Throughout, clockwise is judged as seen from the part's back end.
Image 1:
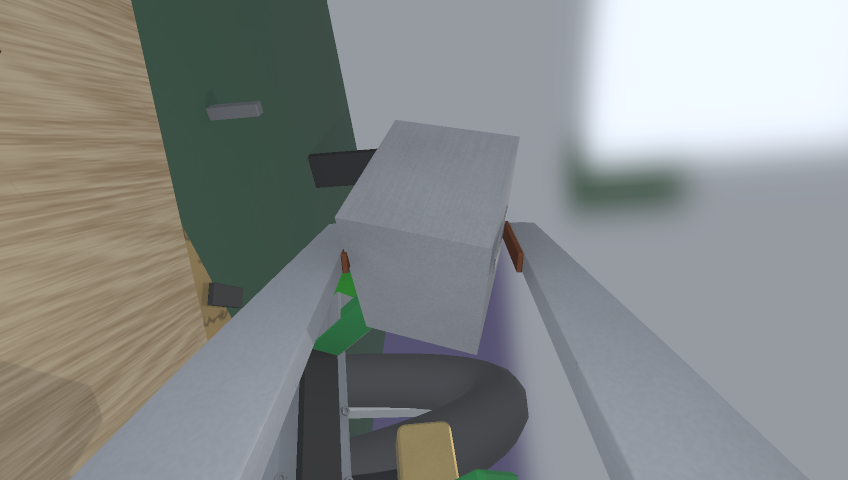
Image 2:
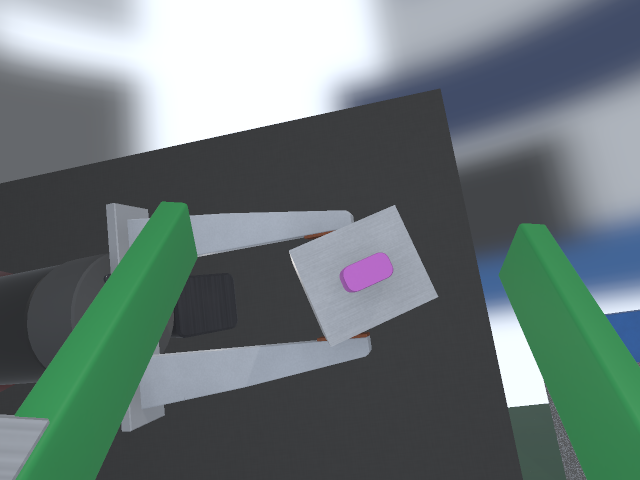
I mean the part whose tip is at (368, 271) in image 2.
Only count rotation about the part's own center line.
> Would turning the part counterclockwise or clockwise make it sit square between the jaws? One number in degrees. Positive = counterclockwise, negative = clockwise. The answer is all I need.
16
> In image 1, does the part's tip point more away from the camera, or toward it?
away
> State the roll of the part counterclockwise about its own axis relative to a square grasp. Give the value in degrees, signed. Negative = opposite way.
-16
